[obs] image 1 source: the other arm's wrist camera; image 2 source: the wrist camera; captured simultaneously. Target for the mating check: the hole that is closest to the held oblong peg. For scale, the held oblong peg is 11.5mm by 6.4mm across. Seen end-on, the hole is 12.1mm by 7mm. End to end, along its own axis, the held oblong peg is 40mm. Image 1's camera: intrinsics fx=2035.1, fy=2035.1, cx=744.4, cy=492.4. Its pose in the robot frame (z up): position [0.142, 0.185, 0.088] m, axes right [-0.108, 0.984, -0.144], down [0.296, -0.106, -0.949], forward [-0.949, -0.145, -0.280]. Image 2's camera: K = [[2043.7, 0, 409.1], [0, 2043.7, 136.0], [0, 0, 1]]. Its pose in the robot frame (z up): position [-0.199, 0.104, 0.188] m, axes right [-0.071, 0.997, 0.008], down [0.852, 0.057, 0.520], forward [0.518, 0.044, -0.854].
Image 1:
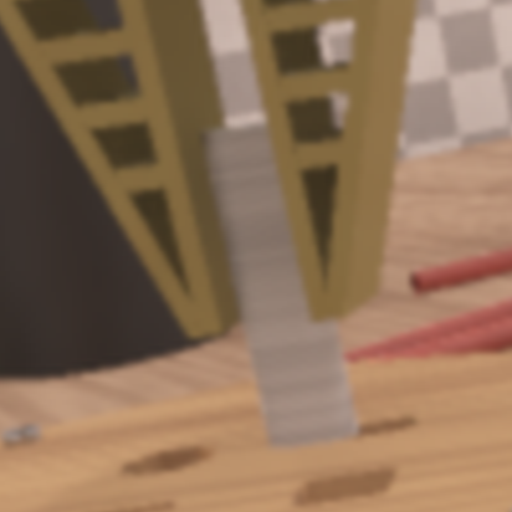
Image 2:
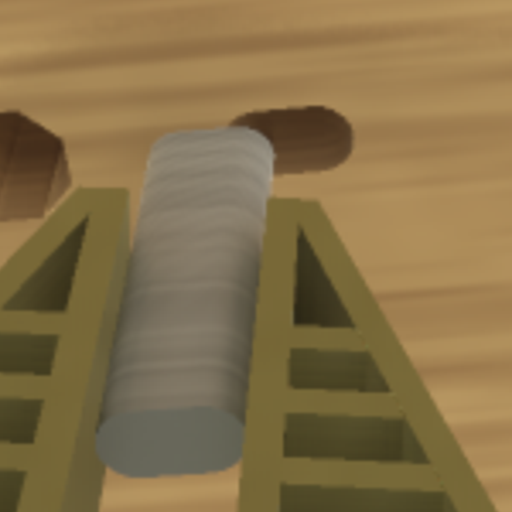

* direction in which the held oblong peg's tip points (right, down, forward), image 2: [-0.01, -0.52, 0.85]
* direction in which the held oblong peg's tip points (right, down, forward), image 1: [0.14, 0.95, 0.28]
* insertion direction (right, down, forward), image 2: [-0.01, -0.52, 0.85]
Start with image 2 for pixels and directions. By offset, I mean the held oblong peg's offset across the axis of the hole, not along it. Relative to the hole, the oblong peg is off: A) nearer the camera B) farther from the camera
B
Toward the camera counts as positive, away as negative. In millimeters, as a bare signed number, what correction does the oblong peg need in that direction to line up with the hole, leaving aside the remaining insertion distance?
3
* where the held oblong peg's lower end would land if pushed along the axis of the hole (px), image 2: [211, 158]
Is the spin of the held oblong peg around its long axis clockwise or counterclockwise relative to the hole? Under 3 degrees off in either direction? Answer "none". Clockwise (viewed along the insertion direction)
none
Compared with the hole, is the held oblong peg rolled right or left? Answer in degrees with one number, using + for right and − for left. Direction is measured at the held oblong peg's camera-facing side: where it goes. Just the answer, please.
1
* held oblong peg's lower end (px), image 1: [314, 438]
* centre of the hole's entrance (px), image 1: [371, 428]
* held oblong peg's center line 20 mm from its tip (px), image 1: [281, 284]
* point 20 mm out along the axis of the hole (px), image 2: [277, 268]
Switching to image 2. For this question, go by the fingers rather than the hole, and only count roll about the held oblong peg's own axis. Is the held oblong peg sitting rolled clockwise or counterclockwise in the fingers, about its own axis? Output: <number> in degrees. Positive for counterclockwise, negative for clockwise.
9
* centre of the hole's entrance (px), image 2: [288, 141]
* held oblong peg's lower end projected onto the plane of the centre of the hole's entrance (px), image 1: [314, 439]
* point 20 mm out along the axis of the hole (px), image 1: [340, 275]
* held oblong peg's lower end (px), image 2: [211, 159]
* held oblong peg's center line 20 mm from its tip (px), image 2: [193, 287]
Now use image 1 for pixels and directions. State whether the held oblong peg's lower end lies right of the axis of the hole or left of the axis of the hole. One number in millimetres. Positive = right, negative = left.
-7
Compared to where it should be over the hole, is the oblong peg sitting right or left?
left
